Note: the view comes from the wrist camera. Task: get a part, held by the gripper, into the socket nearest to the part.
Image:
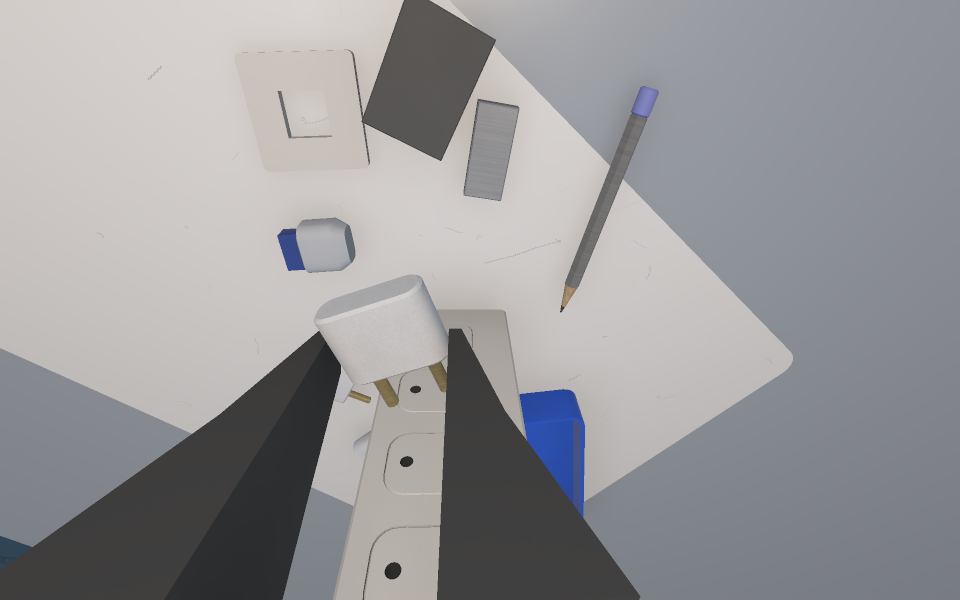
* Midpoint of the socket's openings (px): (432, 461)
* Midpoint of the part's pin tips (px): (420, 396)
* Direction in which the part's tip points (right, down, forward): [0.32, 0.82, 0.48]
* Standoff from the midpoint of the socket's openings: 33 mm
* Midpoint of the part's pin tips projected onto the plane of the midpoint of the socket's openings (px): (424, 462)
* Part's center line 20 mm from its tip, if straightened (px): (417, 348)

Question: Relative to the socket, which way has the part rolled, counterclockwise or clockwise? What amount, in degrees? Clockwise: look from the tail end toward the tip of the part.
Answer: 0°

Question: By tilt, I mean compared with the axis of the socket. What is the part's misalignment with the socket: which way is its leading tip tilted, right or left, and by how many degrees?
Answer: Right, 20 degrees

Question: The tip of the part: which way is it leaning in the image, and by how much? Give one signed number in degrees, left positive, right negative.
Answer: -20°

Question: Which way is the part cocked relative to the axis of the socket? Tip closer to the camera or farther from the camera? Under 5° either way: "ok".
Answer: ok

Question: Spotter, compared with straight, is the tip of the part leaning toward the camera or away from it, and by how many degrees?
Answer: Toward the camera, 3°

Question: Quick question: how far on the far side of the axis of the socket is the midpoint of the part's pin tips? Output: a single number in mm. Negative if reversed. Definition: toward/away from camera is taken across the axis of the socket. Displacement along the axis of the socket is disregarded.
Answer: 0
